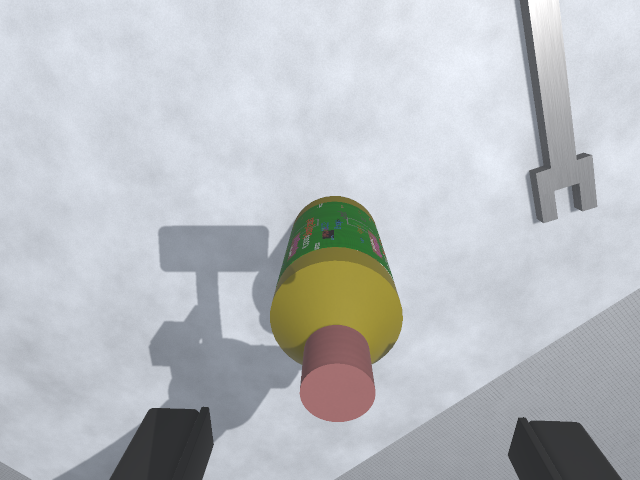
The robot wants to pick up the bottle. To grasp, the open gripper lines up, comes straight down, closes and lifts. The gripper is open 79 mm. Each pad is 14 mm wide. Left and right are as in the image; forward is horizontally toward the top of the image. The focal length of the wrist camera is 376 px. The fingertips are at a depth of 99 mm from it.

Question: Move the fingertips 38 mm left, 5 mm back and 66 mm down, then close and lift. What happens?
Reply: A finger hits the bottle on the way in.

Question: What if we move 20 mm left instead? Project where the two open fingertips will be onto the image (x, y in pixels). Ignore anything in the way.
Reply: [137, 423] and [434, 433]

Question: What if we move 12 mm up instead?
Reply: [197, 466] and [534, 479]

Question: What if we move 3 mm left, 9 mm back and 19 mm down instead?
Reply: [222, 397] and [470, 405]

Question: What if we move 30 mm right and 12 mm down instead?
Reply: [325, 392] and [597, 401]

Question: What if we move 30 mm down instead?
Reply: [237, 352] and [472, 359]

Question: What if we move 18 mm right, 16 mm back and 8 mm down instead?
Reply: [286, 442] and [551, 451]
